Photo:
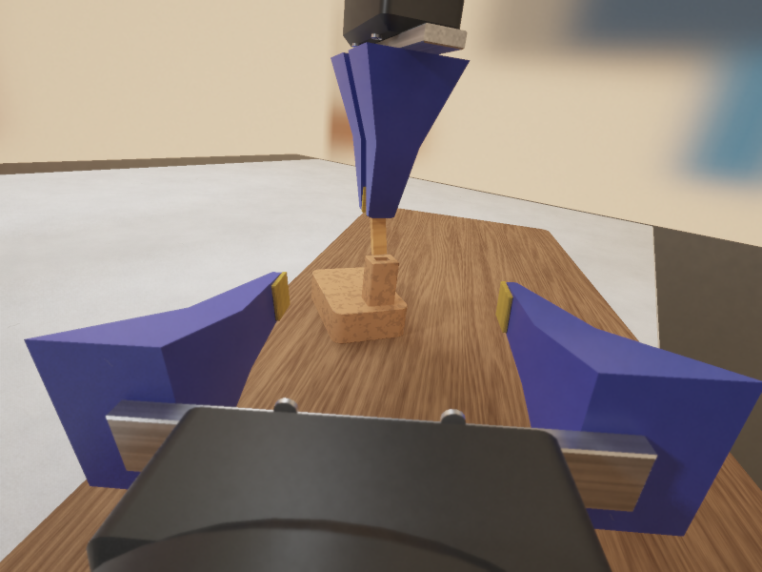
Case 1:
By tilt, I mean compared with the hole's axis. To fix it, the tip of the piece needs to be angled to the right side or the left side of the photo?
It needs to be angled to the left side.
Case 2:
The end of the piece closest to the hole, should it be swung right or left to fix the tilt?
It should be swung left.
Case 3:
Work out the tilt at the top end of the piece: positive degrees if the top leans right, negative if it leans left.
-8°
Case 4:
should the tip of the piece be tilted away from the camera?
yes
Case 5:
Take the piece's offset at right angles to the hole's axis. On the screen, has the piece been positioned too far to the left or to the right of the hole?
It has been positioned too far to the left.
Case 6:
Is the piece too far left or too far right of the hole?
left
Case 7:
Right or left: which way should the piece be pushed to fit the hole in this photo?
It should be pushed to the right.
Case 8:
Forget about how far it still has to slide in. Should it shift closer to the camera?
No
